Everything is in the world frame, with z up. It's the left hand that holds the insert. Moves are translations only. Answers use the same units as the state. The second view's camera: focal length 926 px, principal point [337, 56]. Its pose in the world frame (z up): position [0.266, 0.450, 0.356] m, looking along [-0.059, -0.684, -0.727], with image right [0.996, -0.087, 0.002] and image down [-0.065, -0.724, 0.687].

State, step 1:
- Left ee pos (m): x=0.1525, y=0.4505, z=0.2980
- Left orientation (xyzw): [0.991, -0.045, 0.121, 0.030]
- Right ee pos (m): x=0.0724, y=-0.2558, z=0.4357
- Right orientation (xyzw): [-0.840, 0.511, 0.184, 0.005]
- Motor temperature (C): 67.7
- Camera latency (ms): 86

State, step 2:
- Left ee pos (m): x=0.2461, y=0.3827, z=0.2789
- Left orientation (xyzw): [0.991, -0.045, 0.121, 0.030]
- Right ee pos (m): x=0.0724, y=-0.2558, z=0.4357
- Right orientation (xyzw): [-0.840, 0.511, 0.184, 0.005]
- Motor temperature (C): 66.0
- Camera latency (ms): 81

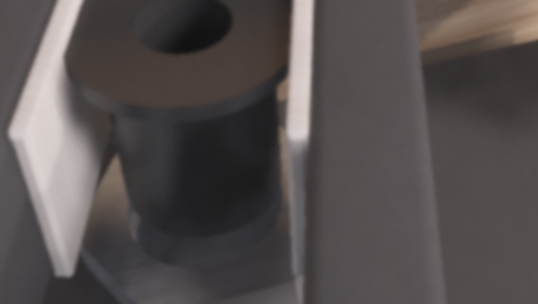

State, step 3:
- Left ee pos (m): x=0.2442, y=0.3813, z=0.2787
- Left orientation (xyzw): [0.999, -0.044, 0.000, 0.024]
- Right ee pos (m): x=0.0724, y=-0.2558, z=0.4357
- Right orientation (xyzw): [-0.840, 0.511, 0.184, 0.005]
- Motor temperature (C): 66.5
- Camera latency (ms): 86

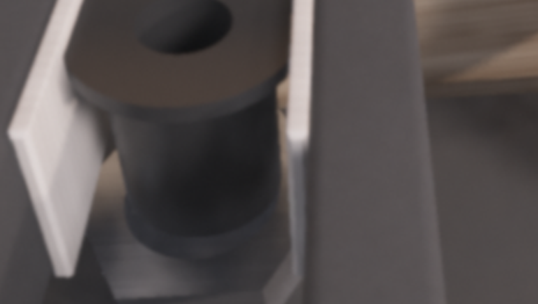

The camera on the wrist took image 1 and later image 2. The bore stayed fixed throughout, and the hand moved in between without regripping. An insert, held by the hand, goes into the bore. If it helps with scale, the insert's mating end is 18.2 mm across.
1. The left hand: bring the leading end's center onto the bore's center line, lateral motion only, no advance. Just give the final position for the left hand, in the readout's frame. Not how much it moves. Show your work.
Now at x=0.2442, y=0.3813, z=0.2787
Move by x=-0.0007, y=0.0000, z=0.0005
x: 0.2442 - 0.0007 = 0.2435
y: 0.3813 + 0.0000 = 0.3813
z: 0.2787 + 0.0005 = 0.2792
Answer: x=0.2435, y=0.3813, z=0.2792
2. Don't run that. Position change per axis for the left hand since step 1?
x=0.0917, y=-0.0692, z=-0.0193
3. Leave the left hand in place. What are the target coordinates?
x=0.2442, y=0.3813, z=0.2787
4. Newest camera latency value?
86 ms
